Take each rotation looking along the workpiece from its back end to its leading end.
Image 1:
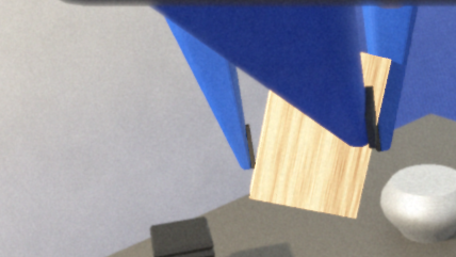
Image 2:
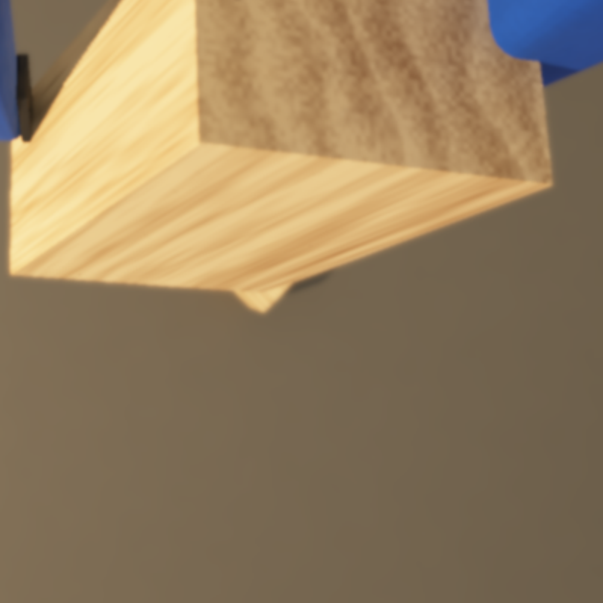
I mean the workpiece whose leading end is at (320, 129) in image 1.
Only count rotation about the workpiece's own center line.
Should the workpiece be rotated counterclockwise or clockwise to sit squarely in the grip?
Clockwise
